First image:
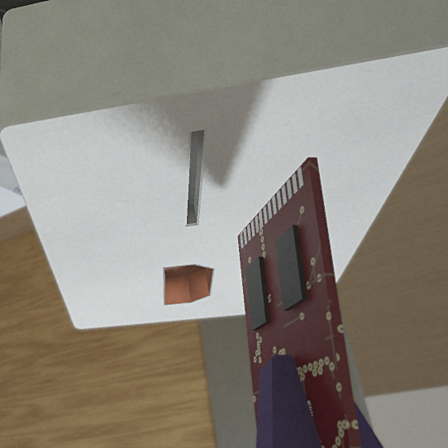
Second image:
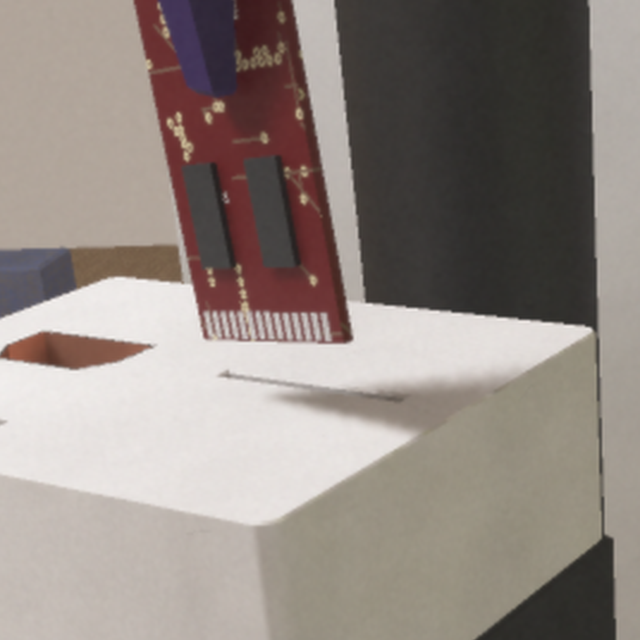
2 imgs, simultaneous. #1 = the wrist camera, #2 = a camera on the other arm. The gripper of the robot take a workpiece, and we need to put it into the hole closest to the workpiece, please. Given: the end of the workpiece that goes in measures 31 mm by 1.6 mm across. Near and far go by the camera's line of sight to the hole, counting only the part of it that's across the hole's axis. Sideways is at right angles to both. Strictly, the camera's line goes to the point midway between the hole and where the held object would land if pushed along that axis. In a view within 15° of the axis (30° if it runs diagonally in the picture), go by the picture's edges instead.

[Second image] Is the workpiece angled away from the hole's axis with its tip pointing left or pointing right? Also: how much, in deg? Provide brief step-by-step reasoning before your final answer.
Tip at [275, 340]
30 mm back along its center line: [229, 107]
If it were straight, that would be at [248, 107]
The difference has a component of 18.6 px left
At about 8.02 px/mm, that's 18.6 / 8.02 = 2.3 mm
Its rear end leans asin(2.3 / 30) = 4° that way, so its tip points right
Final answer: Right, 4°
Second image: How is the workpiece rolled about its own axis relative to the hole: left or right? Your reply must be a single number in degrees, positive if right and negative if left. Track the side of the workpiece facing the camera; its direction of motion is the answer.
-14
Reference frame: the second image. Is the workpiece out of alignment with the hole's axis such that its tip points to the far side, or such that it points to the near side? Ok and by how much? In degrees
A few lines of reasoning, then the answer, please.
If it were straight, the workpiece would be seen about 74° from end-on
It's seen about 81° from end-on
Its rear end leans 81 - 74 = 7° to the far side, so its tip points to the near side
Final answer: Near side, 7°
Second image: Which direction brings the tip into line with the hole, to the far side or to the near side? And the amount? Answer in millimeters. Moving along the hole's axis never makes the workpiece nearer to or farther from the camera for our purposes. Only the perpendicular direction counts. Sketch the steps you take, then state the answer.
The second image: tip at [275, 340], hole at [310, 385]
The first image: tip at [271, 201], hole at [194, 184]
Let g be the gap along the axis, d the offset away from the second image's camera, and s the offset to the right in the second image
s ≈ -4.1 mm
In the second image it looks 6.2 mm out along the axis: 0.95 g + 0.31 d = 6.2
In the first image it looks 13.6 mm across the axis (right is positive): -0.85 d - 0.52 s = 13.6
Solving: g = 10.9 mm, d = -13.5 mm
Final answer: Far side, 13.5 mm
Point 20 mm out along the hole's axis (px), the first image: [207, 262]
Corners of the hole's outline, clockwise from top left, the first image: [191, 133], [204, 131], [197, 224], [186, 225]
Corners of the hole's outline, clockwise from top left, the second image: [218, 375], [229, 370], [408, 395], [398, 401]
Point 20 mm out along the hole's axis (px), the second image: [295, 245]
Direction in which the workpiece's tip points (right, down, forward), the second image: [0.17, 0.94, 0.30]
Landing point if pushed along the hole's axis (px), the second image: [284, 419]
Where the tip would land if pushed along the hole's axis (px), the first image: [261, 158]
